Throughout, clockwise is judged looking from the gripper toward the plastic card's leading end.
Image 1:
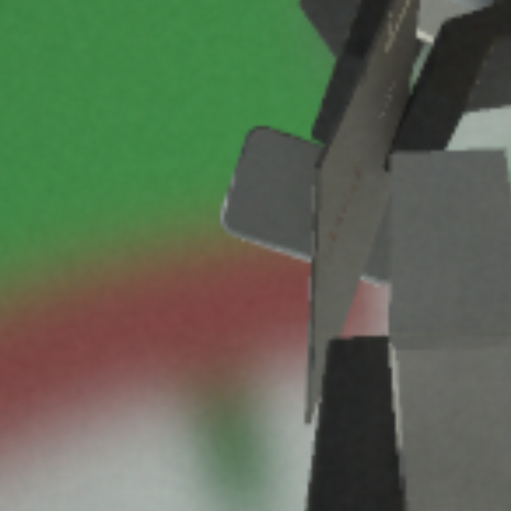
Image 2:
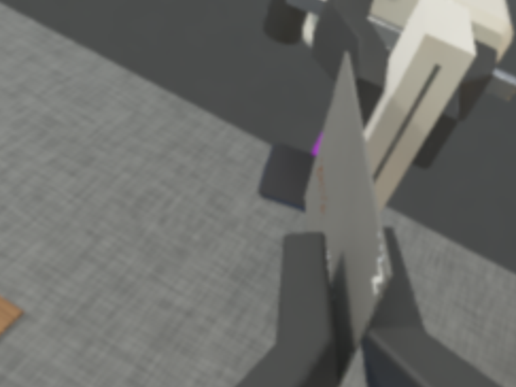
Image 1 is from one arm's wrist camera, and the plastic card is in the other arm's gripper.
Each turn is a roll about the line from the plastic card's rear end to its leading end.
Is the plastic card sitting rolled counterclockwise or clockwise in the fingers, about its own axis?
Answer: clockwise
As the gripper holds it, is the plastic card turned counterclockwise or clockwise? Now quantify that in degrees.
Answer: 16° clockwise
